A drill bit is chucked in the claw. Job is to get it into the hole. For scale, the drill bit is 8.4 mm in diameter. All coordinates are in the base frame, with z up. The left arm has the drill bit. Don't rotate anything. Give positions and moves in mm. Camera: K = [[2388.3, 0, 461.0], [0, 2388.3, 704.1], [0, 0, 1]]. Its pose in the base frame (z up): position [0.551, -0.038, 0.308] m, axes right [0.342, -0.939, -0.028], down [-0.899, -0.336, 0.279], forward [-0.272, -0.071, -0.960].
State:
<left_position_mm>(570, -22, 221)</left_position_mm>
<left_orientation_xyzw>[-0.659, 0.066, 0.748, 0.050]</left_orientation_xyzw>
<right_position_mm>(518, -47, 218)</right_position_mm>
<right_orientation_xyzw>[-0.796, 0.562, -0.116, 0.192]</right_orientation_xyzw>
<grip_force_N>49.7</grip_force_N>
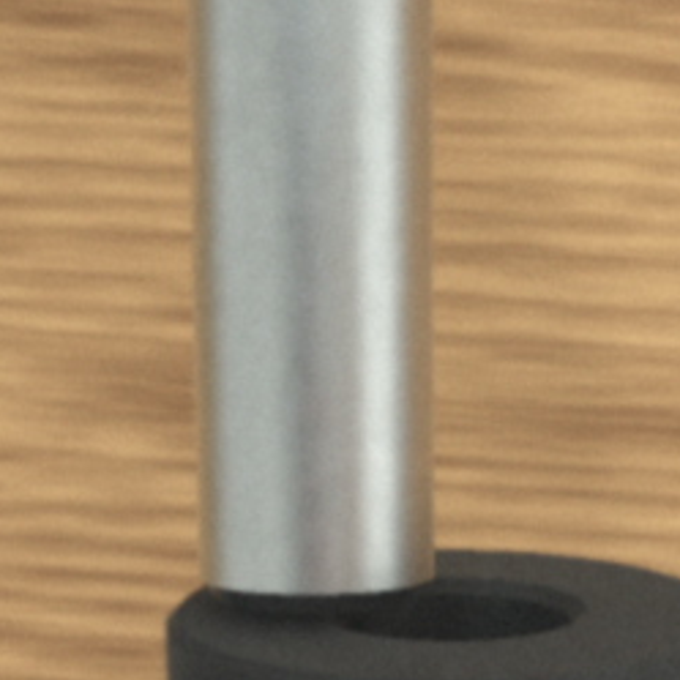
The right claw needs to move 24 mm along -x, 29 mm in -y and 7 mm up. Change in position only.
(-24, -29, 7)
